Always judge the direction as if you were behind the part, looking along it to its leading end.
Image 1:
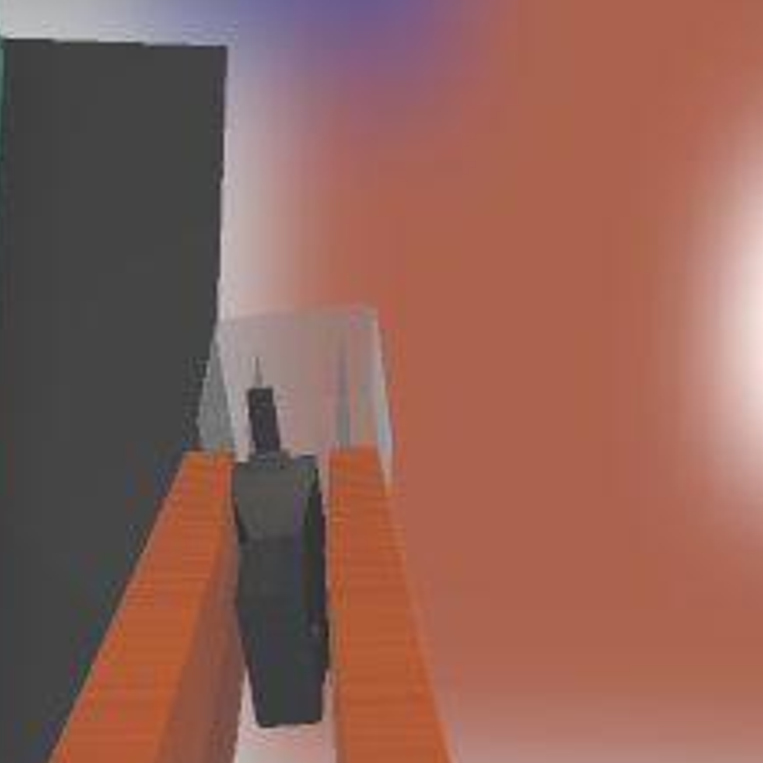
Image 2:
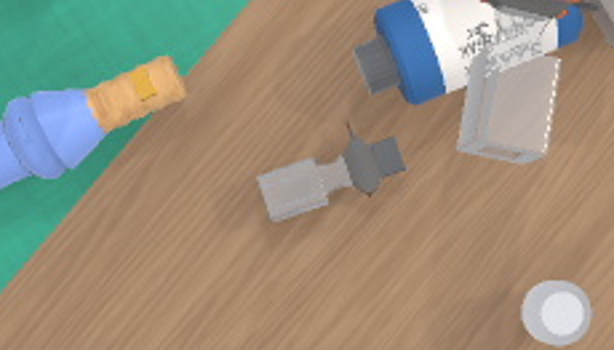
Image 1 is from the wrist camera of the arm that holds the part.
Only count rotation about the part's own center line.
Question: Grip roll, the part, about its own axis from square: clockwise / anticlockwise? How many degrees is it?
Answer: 5 deg anticlockwise
